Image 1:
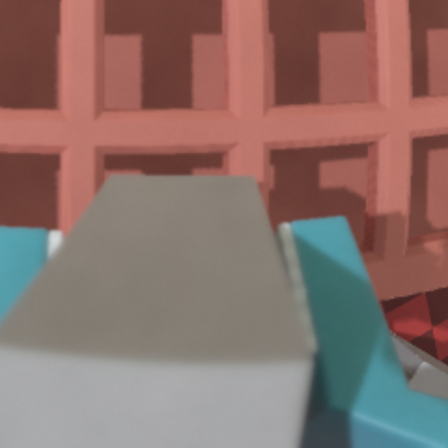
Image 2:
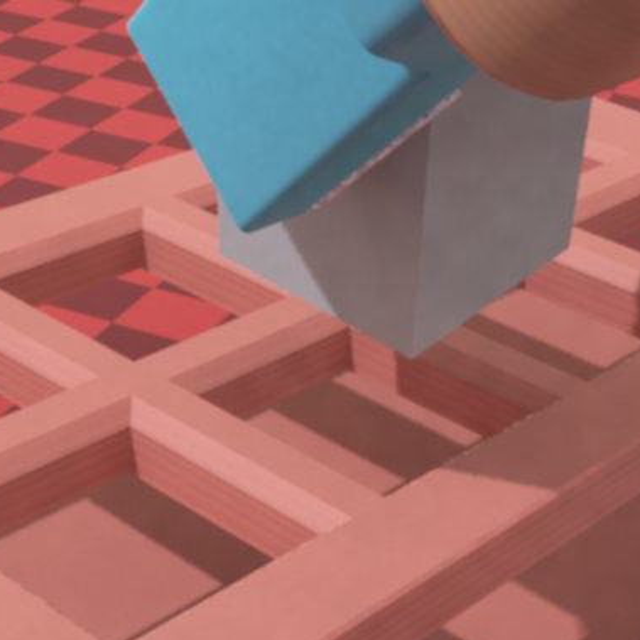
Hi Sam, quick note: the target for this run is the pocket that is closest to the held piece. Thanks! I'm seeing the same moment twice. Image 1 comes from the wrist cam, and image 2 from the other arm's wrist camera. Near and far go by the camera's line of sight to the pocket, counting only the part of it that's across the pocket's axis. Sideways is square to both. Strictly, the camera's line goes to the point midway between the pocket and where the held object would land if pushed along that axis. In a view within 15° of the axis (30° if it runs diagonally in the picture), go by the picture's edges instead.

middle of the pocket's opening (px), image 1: (167, 216)
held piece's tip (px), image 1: (181, 240)
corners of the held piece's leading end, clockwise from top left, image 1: (111, 173), (253, 174), (247, 302), (112, 298)
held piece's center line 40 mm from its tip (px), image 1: (158, 381)
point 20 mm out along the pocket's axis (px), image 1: (181, 248)
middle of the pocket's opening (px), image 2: (365, 388)
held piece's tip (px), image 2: (393, 254)
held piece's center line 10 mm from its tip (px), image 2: (400, 157)
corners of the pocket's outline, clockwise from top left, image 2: (193, 380), (351, 310), (536, 396), (383, 482)
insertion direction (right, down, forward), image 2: [-0.06, 0.85, 0.53]
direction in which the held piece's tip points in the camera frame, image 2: [0.01, 0.75, 0.66]
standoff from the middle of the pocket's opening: 13.9 mm
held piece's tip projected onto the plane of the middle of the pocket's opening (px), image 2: (376, 389)
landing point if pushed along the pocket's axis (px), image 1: (171, 219)
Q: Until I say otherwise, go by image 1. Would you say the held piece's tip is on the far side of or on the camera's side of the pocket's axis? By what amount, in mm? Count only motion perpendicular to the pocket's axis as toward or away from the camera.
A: far side, 0.9 mm
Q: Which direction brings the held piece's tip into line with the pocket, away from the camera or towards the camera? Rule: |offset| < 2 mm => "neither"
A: neither
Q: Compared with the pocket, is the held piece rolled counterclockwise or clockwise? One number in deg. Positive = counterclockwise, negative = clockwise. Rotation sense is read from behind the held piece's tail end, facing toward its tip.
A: 0
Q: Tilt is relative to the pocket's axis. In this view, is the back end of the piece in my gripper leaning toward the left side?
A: Yes
